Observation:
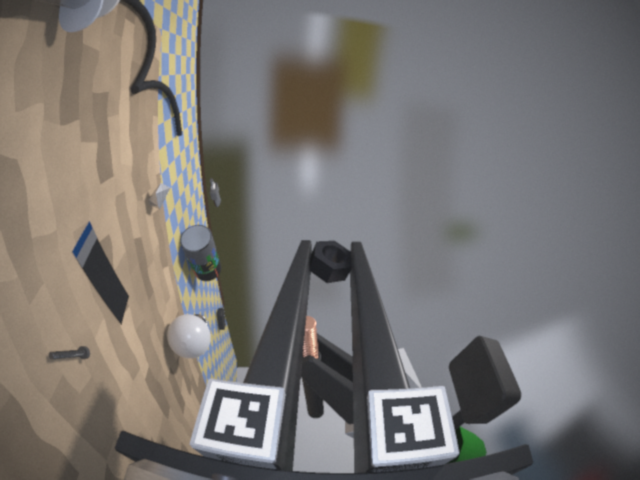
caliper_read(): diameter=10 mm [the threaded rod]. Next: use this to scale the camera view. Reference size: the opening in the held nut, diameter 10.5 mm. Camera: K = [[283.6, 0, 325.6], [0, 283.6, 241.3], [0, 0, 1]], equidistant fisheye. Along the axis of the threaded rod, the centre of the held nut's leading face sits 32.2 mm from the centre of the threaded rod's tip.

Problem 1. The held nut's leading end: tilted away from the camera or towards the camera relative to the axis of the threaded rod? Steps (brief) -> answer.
Leading end at [327, 268]
10 mm back along its center line: [335, 251]
If it were straight, that would be at [326, 249]
The difference has a component of 1.3 px towards the camera
At about 1.43 px/mm, that's 1.3 / 1.43 = 0.9 mm
Its tail end leans asin(0.9 / 10) = 5° that way, so its leading end points away from the camera
Answer: away

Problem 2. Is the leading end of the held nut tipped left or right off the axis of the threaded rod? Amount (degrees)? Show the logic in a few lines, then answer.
Leading end at [327, 268]
10 mm back along its center line: [335, 251]
If it were straight, that would be at [326, 249]
The difference has a component of 8.4 px right
At about 2.49 px/mm, that's 8.4 / 2.49 = 3.4 mm
Its tail end leans asin(3.4 / 10) = 20° that way, so its leading end points left
Answer: left, 20°

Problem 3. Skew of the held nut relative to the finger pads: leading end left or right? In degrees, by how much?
left, 19°
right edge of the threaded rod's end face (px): [315, 322]
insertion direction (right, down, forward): [0.02, 0.84, 0.55]
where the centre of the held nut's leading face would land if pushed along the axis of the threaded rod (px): [328, 319]
